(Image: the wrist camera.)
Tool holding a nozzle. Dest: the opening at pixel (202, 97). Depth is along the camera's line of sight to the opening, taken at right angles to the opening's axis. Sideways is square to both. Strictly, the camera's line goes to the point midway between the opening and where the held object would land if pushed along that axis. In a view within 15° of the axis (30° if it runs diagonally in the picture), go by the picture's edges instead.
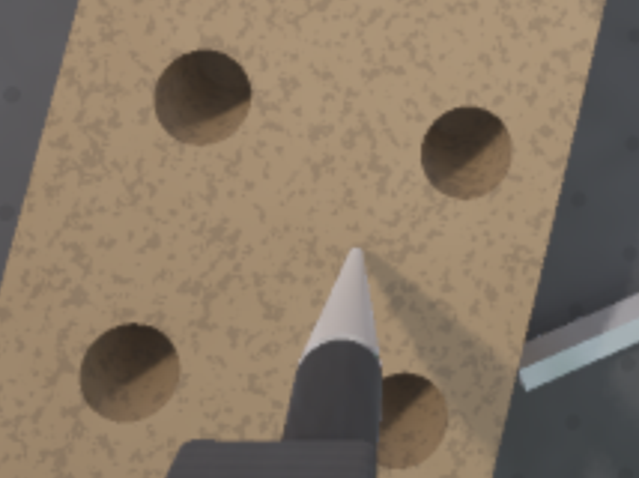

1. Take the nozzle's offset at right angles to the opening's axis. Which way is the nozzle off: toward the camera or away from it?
Away from the camera, 12.3 mm.
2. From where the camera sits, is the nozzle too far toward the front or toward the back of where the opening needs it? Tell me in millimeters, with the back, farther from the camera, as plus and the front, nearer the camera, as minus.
+12.3 mm
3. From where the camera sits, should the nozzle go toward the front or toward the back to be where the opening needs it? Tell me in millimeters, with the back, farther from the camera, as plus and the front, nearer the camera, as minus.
-12.3 mm
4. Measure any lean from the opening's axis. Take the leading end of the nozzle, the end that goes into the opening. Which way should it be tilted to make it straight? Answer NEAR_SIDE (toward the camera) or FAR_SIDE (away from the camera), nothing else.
FAR_SIDE
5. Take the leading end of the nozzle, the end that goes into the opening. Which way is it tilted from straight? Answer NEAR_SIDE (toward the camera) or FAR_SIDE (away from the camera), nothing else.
NEAR_SIDE
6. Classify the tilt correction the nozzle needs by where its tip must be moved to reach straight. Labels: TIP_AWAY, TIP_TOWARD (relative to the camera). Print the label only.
TIP_AWAY
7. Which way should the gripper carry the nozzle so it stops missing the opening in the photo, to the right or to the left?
It should carry it to the left.
